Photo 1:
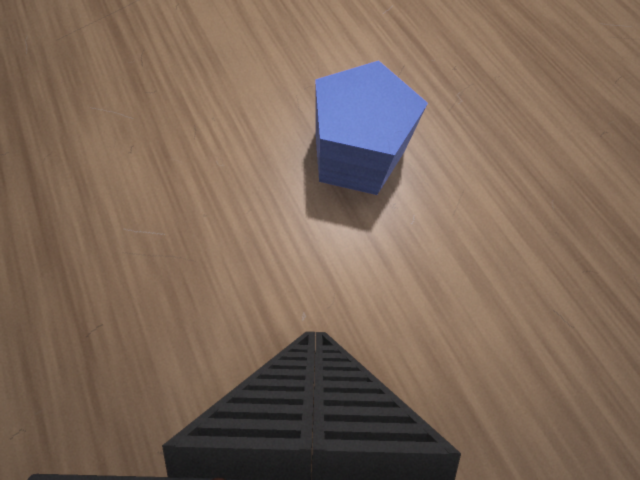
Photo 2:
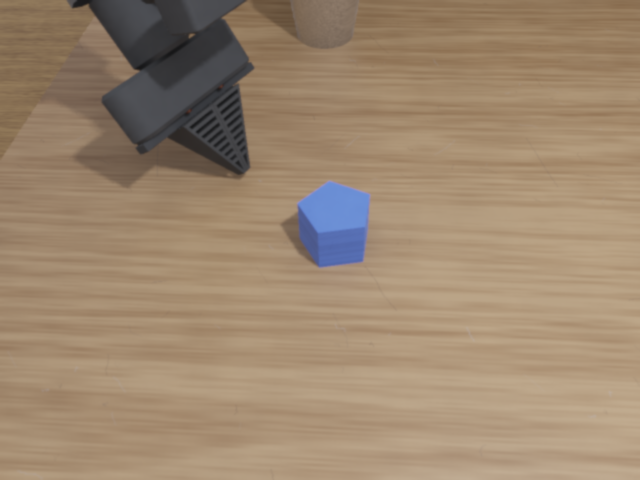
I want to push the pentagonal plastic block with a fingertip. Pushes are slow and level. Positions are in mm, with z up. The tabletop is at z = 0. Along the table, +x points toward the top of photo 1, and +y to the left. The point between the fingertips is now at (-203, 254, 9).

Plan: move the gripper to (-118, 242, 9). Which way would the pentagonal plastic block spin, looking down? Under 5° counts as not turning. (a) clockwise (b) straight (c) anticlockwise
a

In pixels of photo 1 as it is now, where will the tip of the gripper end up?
(341, 151)

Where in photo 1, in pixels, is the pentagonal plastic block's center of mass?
(361, 132)

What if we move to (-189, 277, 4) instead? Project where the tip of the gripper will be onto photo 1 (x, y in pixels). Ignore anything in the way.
(260, 305)
